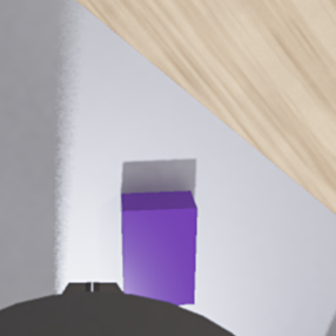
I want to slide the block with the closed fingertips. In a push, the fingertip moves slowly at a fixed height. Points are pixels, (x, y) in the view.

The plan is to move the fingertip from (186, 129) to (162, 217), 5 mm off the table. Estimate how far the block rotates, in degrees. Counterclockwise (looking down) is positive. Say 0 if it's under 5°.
0
